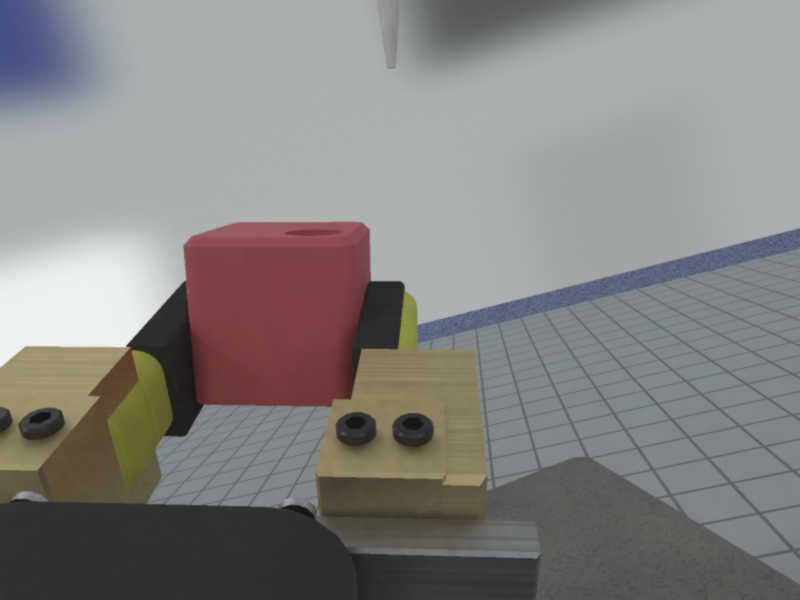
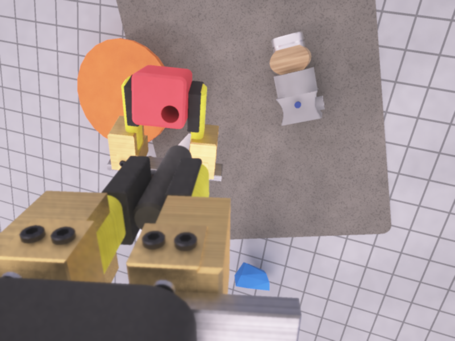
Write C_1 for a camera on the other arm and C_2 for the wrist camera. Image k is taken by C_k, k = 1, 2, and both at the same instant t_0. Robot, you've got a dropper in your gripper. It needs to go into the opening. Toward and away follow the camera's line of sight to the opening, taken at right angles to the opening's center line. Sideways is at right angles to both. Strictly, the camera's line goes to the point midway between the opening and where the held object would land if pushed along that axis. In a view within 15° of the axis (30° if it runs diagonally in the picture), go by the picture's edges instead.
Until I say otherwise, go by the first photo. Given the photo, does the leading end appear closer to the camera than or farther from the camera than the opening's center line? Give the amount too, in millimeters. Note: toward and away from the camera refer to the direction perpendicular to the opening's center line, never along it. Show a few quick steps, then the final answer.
The first photo: leading end at (391, 68), opening at (313, 232)
The second photo: leading end at (189, 134), opening at (170, 114)
Let g be the gap along the axis, d the offset away from the first photo's camera, and s the offset to the right in the first photo
s ≈ 16.7 mm
In the first photo it looks 31.9 mm out along the axis: 0.99 g + 0.11 d - 0.01 s = 31.9
In the second photo it looks 3.9 mm out along the axis: 0.32 g - 0.77 d - 0.56 s = 3.9
Solving: g = 32.8 mm, d = -3.6 mm
Answer: Closer, 3.6 mm
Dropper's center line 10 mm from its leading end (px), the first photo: (388, 13)
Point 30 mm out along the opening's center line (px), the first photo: (308, 84)
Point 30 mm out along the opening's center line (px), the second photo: (161, 127)
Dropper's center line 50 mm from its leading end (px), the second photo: (172, 171)
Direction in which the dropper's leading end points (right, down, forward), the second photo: [0.06, -0.43, 0.90]
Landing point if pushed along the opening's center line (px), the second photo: (195, 119)
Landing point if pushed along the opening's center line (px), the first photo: (393, 233)

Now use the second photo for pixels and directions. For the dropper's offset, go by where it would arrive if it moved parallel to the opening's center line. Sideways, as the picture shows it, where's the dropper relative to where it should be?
Too far right
